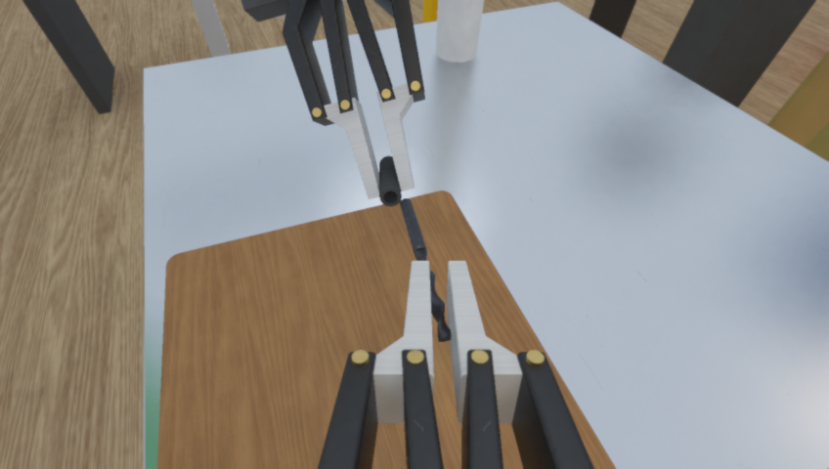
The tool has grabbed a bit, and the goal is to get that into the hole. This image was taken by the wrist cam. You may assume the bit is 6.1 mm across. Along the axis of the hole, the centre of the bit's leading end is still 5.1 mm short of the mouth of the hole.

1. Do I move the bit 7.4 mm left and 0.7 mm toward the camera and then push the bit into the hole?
Not yet. Tilt the bit's rear end 6° left and 5° toward the camera, pivoting on its leading end. Then make that move, and push it straight in.
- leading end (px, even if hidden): (405, 202)
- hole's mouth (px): (390, 197)
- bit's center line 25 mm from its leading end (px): (414, 233)
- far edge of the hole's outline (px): (391, 203)
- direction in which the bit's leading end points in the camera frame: [-0.19, -0.64, 0.75]
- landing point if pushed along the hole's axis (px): (404, 197)
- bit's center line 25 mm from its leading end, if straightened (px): (408, 230)
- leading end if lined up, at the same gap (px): (390, 202)
